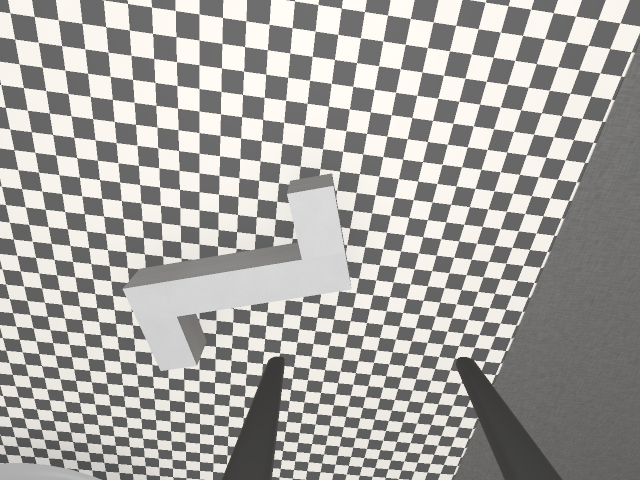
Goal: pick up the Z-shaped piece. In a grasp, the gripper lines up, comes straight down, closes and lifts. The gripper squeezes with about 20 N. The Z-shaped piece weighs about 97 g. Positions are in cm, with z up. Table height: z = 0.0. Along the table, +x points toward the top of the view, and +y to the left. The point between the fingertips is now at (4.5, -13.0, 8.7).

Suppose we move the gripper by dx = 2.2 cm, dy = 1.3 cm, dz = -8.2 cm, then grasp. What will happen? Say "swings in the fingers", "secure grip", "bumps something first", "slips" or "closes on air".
secure grip

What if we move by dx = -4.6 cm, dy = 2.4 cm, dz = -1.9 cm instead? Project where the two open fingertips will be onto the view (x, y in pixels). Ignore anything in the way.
(243, 406) and (382, 407)

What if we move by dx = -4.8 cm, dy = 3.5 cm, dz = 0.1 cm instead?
(211, 446) and (364, 446)
